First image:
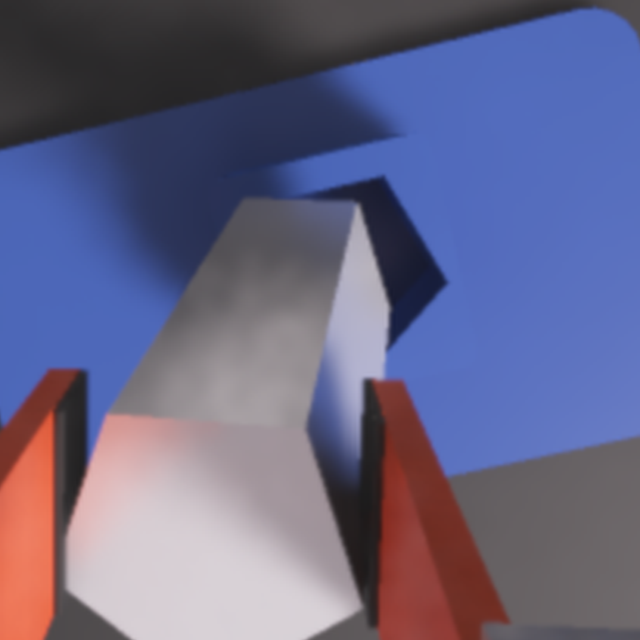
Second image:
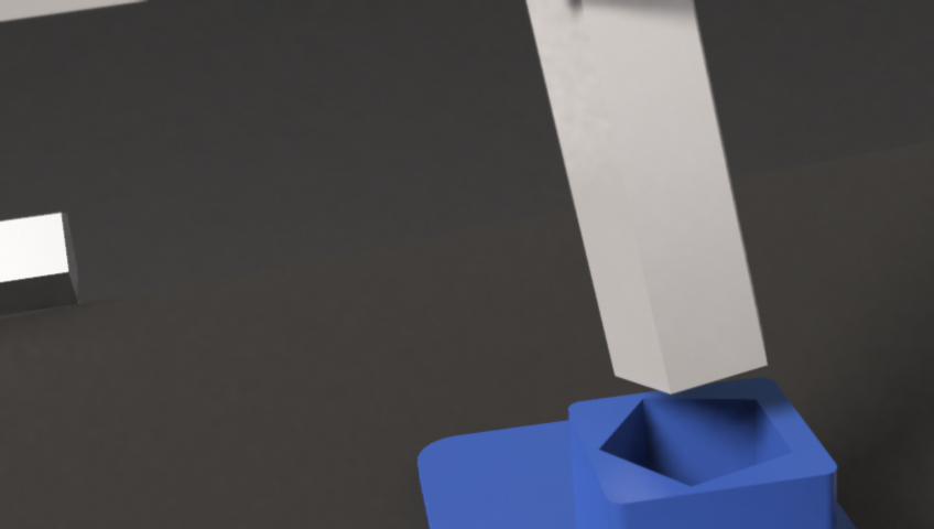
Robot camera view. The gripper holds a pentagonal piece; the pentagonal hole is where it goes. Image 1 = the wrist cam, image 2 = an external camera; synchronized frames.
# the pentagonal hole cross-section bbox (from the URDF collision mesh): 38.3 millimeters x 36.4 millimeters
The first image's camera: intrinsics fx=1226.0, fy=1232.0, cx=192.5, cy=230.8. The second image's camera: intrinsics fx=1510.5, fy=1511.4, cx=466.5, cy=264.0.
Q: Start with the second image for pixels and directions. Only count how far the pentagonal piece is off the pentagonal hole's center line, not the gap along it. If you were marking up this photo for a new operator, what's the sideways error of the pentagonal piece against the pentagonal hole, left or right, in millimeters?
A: Right, 0.8 mm
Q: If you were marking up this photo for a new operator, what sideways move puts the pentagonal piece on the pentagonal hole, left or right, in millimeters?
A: Left, 0.8 mm
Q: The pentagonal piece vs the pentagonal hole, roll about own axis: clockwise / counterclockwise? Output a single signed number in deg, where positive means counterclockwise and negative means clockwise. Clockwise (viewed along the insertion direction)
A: -15
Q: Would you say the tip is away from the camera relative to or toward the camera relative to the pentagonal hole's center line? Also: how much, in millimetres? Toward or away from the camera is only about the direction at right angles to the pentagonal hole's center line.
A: away, 8.4 mm
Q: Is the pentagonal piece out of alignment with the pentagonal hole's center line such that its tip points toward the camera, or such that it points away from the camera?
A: toward
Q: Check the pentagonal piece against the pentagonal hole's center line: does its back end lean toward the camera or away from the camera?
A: away
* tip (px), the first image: [298, 275]
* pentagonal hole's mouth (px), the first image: [342, 273]
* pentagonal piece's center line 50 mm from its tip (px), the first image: [264, 375]
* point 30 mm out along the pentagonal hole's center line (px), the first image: [350, 293]
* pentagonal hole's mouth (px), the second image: [695, 435]
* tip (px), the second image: [697, 360]
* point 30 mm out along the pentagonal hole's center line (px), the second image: [691, 300]
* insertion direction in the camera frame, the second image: [0.08, 0.93, 0.37]
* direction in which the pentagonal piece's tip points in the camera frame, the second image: [0.24, 0.94, 0.24]
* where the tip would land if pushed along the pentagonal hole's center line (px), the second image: [698, 416]
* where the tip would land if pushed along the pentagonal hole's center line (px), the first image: [297, 267]
